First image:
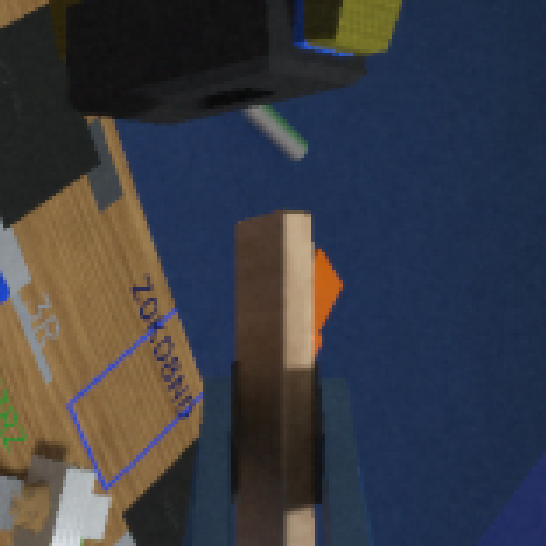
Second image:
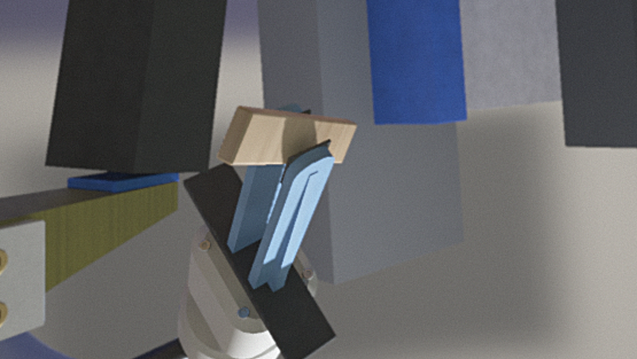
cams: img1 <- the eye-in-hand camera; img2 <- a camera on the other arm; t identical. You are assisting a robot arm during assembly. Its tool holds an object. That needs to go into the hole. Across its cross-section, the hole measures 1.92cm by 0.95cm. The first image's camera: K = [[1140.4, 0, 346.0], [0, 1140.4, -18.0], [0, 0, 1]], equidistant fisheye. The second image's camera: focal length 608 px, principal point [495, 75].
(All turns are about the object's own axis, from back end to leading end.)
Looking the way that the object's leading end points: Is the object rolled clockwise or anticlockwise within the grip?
clockwise

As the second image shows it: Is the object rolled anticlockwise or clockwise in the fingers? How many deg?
anticlockwise, 29 deg

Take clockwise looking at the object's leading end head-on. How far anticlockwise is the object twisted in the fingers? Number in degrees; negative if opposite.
29
